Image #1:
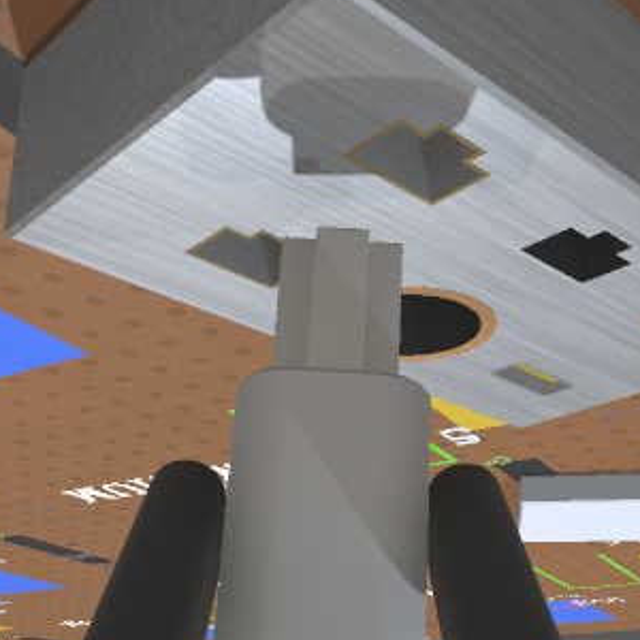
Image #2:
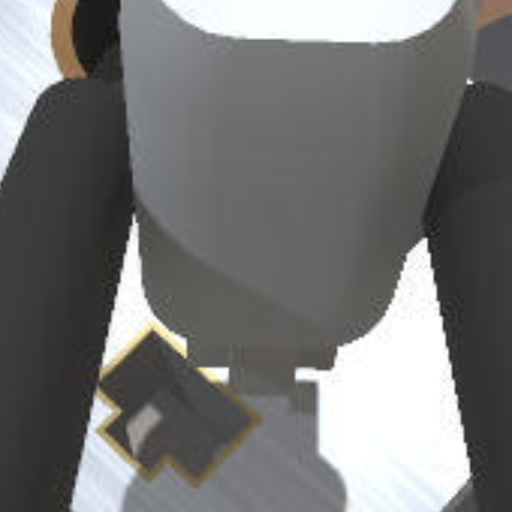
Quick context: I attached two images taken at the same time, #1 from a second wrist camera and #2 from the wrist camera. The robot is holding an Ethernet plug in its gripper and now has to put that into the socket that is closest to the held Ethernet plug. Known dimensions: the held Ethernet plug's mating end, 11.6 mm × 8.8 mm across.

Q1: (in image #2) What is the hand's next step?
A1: Swing the Ethernet plug's rear end 2.0° left and 2.4° farther from the camera, pivoting on its leading end. Twist it 41.8° clockwise, as seen from its rear end. Shift the Ethernet plug 7.5 mm left and 2.6 mm closer to the camera. Then slide it straight in.
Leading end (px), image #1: [342, 256]
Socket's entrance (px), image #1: [417, 165]
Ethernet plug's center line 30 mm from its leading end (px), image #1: [324, 549]
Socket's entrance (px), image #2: [173, 402]
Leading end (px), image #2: [260, 329]
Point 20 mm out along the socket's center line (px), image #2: [160, 313]
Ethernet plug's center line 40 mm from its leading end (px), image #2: [288, 99]
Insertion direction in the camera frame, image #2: [-0.02, 0.51, 0.86]
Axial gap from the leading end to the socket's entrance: 8.5 mm
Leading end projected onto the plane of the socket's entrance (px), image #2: [260, 365]
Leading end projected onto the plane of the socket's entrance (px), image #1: [343, 182]
